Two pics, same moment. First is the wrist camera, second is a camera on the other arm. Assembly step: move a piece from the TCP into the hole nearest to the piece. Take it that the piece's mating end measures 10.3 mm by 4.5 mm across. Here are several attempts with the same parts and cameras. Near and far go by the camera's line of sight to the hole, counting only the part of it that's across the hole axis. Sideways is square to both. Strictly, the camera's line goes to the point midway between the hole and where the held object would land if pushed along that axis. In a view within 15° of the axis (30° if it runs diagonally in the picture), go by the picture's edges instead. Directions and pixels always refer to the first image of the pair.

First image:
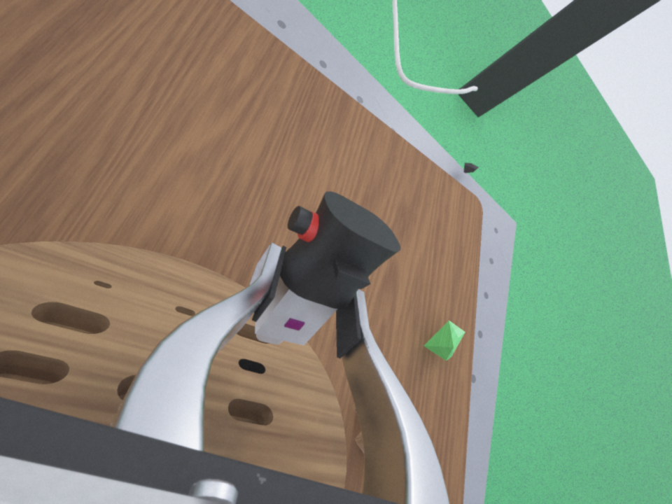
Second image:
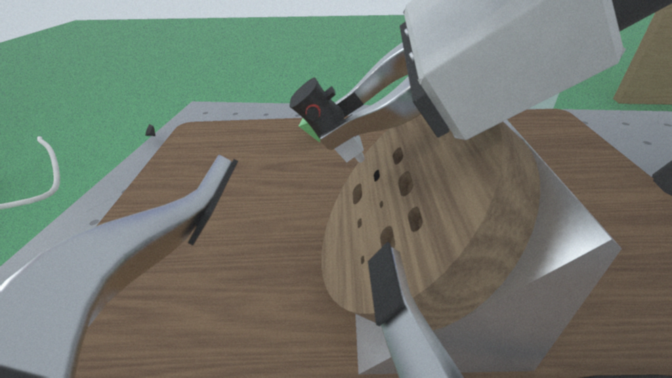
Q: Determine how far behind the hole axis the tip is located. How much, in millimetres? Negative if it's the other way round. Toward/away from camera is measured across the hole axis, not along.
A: -6.3
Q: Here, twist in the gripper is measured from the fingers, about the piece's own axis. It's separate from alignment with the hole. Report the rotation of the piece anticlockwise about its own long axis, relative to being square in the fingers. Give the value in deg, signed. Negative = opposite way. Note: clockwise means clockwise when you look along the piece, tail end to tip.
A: +11
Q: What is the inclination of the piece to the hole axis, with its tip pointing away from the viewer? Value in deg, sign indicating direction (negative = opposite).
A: +12
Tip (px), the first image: (268, 337)
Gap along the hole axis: 19.1 mm

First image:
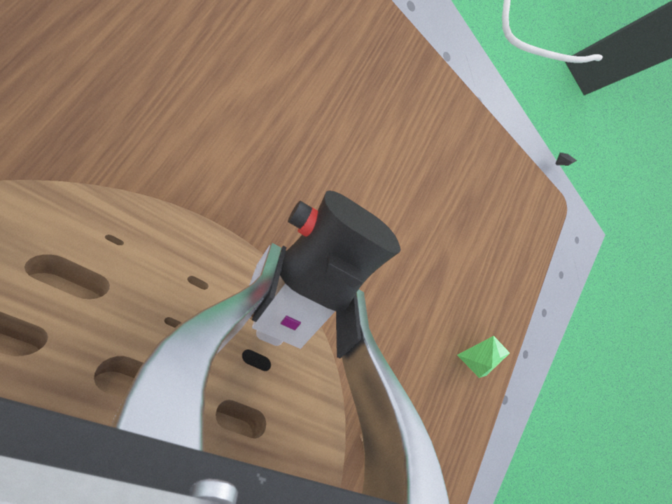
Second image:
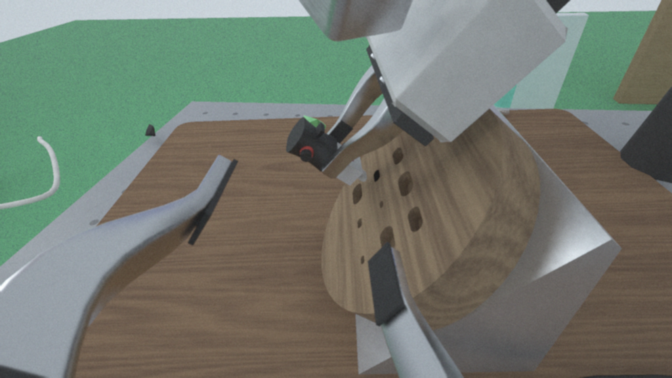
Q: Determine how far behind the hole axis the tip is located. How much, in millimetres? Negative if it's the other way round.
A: +5.3
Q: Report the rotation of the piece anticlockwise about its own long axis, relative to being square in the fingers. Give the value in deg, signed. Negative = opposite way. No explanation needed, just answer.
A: 0
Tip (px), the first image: (268, 337)
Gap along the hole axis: 6.0 mm

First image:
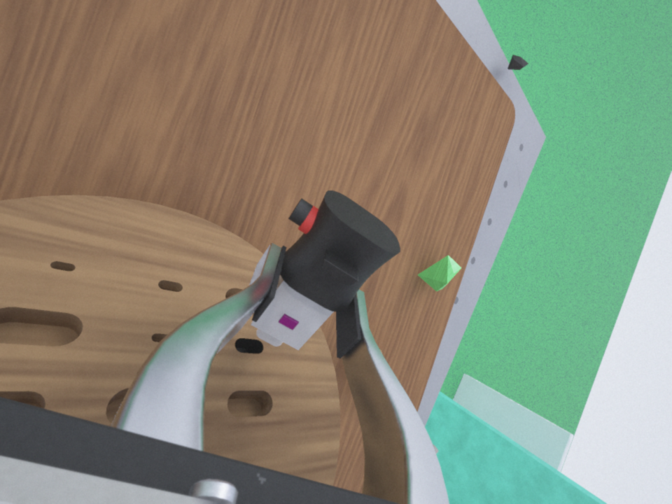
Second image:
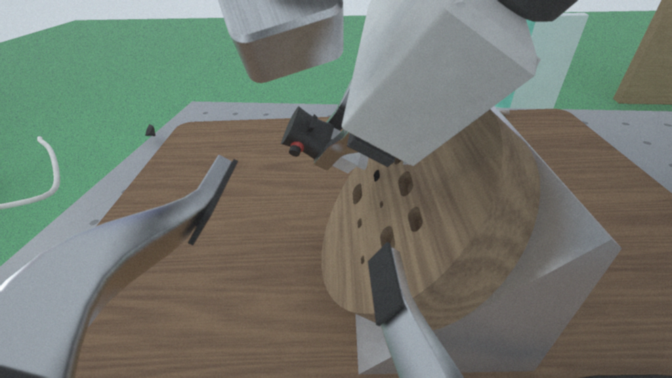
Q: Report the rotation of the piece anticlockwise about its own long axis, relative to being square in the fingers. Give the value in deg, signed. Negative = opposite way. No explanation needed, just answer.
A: -6
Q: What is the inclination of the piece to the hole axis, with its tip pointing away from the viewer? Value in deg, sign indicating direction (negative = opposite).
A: -5
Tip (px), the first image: (268, 337)
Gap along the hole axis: 11.4 mm
